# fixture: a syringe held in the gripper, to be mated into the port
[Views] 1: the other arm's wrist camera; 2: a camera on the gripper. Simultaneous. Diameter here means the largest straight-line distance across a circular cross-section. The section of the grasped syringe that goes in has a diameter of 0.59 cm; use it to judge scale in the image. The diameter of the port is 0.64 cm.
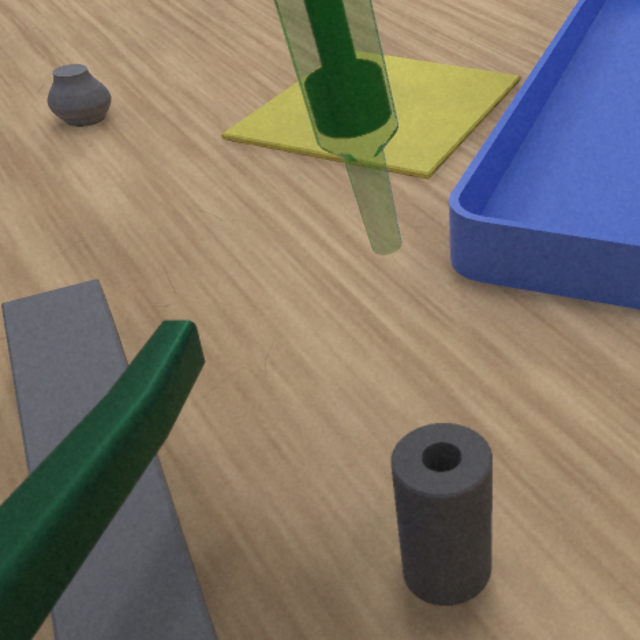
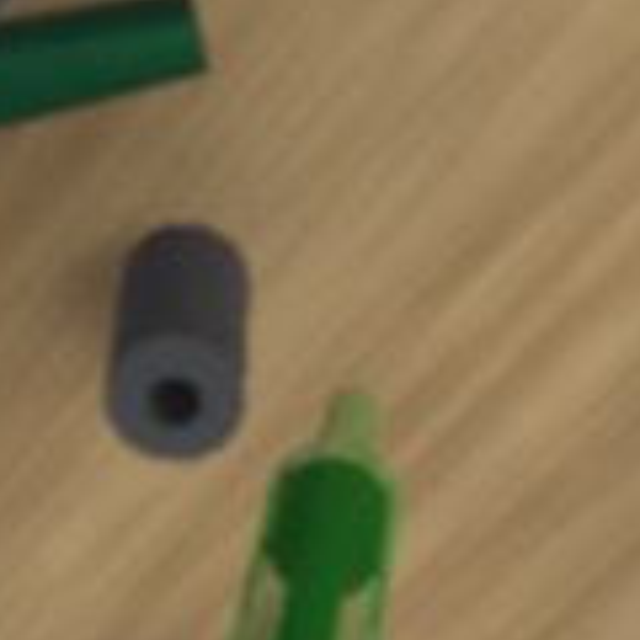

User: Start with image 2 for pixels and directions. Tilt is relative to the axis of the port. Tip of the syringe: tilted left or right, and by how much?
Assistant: Right by 7°
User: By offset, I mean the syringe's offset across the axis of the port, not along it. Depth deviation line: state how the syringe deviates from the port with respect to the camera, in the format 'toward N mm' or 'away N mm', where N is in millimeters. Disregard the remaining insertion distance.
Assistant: toward 14.3 mm
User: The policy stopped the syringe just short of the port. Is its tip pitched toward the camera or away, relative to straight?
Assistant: Its tip is pitched away from the camera.
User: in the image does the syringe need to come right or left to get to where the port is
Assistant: left
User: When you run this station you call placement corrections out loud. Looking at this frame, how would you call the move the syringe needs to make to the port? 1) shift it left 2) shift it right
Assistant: 1
